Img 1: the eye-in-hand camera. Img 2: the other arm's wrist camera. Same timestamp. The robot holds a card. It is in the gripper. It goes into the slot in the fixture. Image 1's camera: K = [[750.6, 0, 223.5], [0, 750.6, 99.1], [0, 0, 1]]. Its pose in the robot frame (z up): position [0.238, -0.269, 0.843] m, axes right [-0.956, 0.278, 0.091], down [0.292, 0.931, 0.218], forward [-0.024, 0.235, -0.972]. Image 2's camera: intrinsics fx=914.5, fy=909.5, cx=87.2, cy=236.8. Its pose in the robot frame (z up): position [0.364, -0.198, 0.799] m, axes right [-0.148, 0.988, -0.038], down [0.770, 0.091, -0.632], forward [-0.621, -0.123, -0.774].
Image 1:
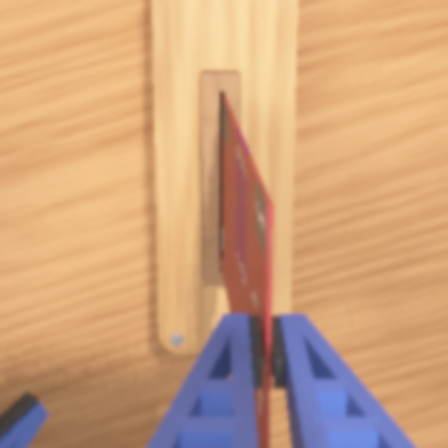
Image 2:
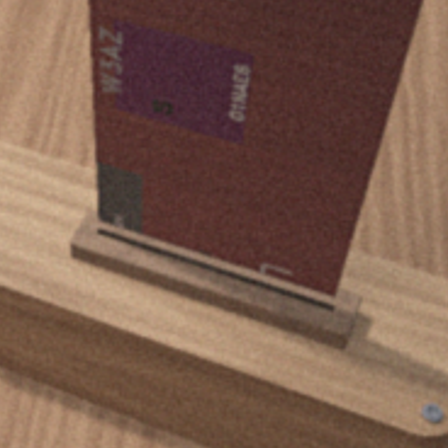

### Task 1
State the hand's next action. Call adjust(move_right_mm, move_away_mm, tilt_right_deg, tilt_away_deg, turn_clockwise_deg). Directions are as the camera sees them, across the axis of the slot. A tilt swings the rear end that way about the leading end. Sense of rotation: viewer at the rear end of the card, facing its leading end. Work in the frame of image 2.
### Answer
adjust(0.0, -0.2, 0, 0, 0)
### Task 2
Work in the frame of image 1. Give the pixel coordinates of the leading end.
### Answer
(223, 187)
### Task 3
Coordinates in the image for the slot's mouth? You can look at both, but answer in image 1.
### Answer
(221, 183)
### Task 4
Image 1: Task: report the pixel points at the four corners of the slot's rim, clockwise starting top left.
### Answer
(218, 92), (224, 92), (224, 269), (219, 270)
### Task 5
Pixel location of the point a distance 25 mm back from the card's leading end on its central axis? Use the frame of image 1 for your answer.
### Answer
(232, 221)
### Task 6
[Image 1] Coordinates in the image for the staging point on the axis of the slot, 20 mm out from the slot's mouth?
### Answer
(228, 208)
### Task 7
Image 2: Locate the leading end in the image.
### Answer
(212, 256)
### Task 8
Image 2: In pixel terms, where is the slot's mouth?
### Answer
(211, 268)
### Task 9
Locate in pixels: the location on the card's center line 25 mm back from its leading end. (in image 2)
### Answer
(221, 178)
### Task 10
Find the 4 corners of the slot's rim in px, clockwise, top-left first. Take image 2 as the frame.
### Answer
(101, 228), (332, 304), (330, 310), (98, 234)
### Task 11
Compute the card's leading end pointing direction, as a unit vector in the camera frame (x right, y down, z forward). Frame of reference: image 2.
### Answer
[0.04, 0.63, 0.78]
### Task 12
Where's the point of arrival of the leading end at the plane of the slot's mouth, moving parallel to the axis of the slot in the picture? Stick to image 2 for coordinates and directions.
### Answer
(211, 267)
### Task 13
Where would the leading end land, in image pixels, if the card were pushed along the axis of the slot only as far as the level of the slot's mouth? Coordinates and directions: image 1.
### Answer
(222, 183)
